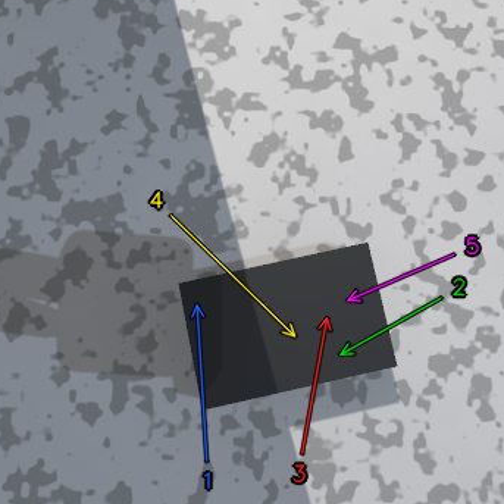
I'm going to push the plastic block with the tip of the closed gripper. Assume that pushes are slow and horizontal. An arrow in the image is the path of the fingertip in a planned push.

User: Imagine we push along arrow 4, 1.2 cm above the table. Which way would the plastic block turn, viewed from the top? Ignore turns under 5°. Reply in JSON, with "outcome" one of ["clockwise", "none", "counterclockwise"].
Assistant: {"outcome": "counterclockwise"}
